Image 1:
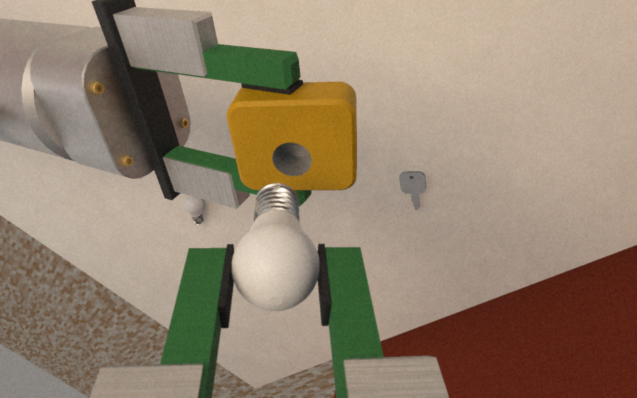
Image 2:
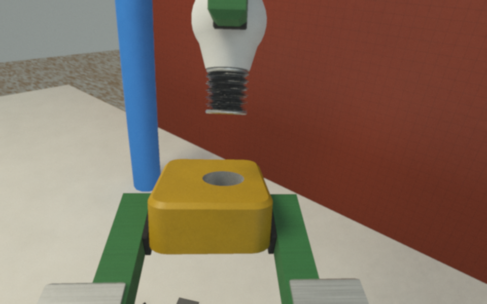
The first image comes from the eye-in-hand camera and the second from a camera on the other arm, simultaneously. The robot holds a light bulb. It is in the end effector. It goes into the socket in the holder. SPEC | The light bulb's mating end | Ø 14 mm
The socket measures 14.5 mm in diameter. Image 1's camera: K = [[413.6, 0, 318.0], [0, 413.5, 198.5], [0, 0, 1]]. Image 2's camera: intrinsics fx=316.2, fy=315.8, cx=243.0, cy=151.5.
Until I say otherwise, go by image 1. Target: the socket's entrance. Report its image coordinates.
(292,159)
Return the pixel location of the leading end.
(277,199)
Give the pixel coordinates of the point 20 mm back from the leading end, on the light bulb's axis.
(276,242)
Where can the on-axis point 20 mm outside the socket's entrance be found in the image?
(283,192)
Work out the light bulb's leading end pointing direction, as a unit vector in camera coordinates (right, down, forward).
[-0.07, -0.62, 0.78]
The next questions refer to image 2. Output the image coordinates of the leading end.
(226,114)
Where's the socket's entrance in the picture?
(223,178)
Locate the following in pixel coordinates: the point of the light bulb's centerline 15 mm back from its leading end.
(227,66)
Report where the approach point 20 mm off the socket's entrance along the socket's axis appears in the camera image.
(224,121)
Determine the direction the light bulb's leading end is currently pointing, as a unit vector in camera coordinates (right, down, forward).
[-0.04, 0.99, 0.12]
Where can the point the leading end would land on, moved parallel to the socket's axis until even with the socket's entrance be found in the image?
(224,180)
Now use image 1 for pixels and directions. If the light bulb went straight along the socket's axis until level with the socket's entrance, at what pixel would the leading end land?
(287,160)
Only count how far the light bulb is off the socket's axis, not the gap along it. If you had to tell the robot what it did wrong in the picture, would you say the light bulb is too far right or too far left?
I'd say it's too far left.
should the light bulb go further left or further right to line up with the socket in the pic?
further right
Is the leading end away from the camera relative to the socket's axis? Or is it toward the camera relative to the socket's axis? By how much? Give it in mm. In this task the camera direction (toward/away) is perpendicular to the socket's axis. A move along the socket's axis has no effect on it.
1 mm away
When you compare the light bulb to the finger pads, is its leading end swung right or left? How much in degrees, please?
0.0 degrees
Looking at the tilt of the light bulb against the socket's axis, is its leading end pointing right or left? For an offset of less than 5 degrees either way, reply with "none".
Left
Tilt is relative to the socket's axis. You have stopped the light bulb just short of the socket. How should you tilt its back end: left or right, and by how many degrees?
Left, 8.6°
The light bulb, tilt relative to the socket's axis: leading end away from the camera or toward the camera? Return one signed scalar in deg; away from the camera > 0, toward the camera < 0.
2.3
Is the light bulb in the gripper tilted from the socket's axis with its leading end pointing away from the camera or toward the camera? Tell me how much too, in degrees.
2.3 degrees away
